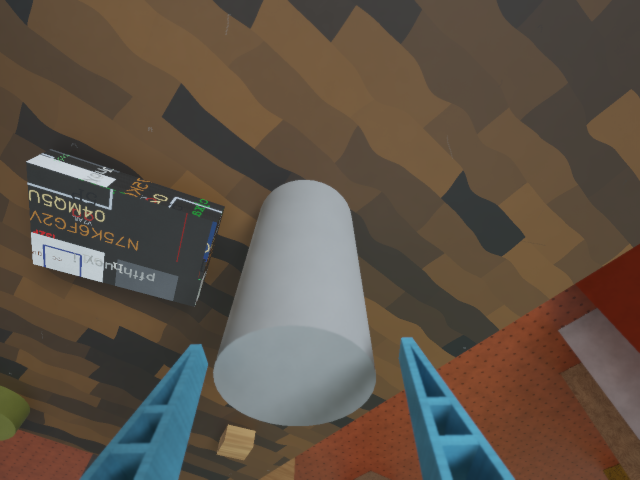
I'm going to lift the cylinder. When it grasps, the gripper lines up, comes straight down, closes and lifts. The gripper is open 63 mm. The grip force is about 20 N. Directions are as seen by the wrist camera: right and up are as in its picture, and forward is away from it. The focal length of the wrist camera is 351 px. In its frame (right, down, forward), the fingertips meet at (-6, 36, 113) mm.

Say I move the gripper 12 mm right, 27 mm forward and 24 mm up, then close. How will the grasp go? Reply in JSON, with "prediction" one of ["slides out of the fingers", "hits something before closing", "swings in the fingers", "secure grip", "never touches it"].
{"prediction": "hits something before closing"}
